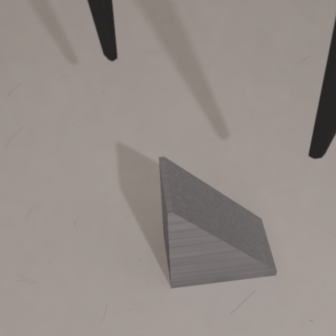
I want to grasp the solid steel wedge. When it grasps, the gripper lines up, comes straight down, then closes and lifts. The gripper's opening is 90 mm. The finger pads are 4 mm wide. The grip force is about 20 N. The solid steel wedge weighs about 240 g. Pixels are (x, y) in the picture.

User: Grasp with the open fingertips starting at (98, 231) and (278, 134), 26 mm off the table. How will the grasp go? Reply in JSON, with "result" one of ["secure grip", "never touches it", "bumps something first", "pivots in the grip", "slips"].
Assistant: {"result": "slips"}
